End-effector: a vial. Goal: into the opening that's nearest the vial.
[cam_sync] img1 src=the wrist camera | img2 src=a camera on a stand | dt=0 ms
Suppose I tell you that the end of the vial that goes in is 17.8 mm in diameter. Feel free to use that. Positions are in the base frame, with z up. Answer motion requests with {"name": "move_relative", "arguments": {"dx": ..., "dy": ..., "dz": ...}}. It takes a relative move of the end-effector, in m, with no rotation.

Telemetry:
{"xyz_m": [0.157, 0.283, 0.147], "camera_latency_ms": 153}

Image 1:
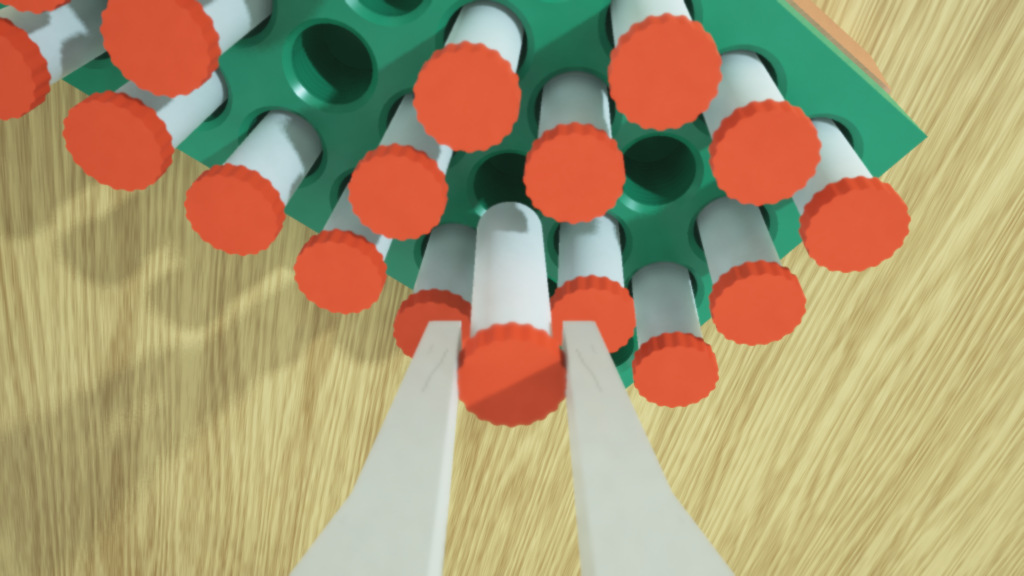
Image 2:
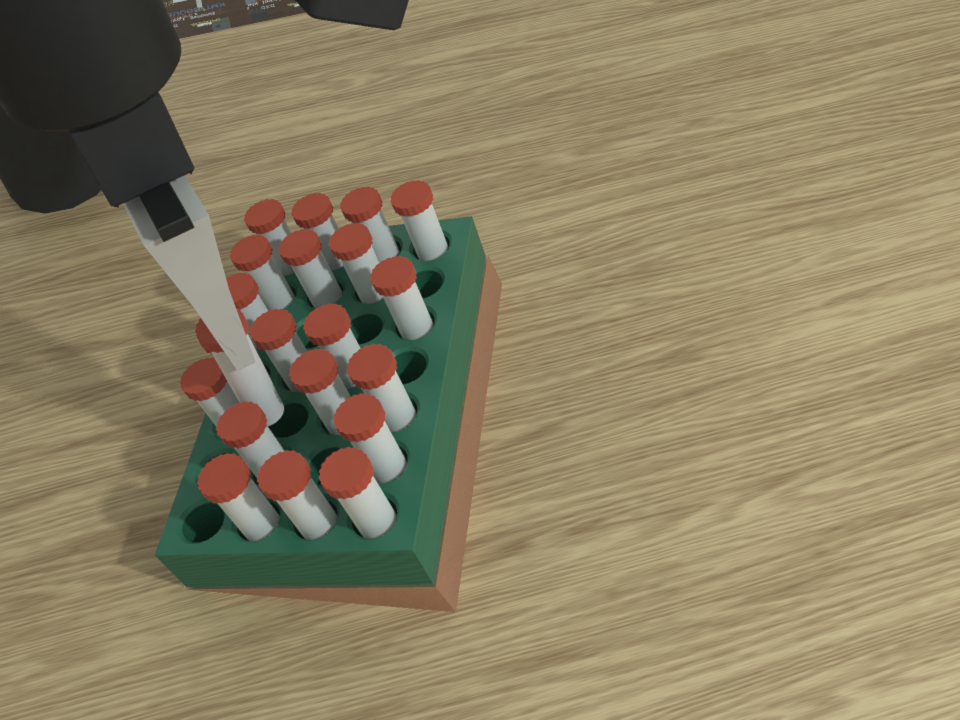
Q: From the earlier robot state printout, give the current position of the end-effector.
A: [0.157, 0.283, 0.147]
